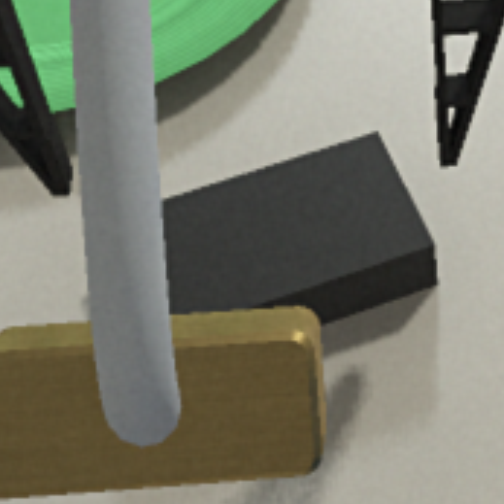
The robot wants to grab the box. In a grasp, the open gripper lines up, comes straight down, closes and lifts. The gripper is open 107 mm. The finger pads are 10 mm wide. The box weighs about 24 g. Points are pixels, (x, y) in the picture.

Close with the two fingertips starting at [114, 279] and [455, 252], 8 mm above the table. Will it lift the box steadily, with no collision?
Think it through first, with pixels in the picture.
Way in: clear.
The fingers overlap it by 13 mm from their tips.
Width at the pads: 94 mm
Once gripped, the pads press on it about 20° from head-on.
Weight: about 24 g
Center of mass: [278, 249], 5 mm horizontally from the middle of where it's gripped
The pads can hold that.
Answer: Yes.
